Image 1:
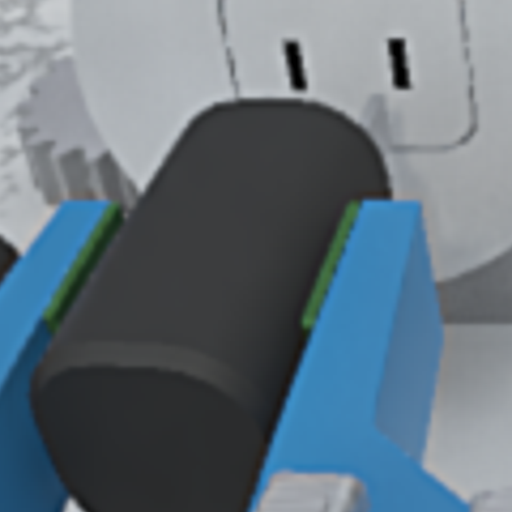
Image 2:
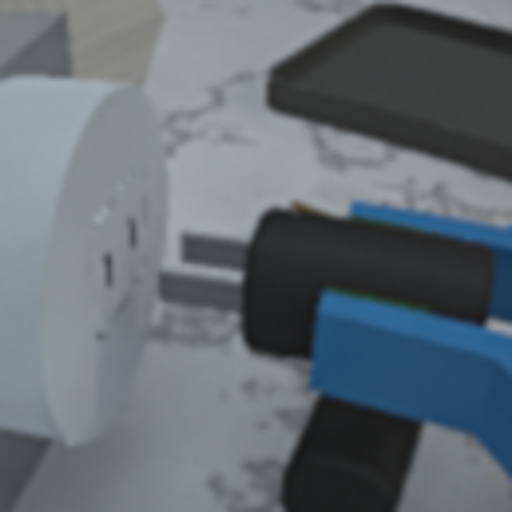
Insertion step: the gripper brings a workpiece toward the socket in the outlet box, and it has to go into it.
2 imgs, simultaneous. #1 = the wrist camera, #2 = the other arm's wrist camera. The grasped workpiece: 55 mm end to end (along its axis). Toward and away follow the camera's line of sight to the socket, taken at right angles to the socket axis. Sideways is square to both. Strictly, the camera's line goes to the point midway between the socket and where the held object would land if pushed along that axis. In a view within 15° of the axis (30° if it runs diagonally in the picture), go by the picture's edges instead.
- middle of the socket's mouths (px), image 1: (346, 64)
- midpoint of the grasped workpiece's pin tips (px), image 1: (328, 117)
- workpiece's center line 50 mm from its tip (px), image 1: (177, 428)
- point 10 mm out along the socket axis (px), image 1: (323, 109)
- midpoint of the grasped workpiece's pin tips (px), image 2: (170, 264)
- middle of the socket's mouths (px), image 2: (120, 250)
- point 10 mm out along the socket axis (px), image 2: (175, 258)
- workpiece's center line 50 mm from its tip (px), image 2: (456, 314)
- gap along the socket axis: 9.1 mm
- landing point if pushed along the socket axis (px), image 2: (121, 257)
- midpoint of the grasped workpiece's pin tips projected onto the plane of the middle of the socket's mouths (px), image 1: (348, 76)

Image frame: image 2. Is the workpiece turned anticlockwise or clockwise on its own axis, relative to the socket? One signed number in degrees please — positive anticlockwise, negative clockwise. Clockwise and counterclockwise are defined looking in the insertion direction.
+0.4

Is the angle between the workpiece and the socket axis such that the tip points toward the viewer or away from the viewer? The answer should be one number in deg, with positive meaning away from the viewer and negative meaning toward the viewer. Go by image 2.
+0.6

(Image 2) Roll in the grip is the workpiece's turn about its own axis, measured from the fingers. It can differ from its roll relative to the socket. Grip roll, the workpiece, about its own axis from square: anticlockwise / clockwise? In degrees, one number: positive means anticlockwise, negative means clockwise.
0.0

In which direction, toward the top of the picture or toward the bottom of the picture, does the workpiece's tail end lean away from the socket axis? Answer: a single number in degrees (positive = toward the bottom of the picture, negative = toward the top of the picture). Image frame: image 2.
-1.0

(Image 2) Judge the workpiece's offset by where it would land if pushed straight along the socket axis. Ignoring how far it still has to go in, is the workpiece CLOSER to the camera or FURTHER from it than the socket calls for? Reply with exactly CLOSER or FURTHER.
FURTHER

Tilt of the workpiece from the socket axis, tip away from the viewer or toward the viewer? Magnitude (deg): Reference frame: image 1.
away, 1.0 degrees
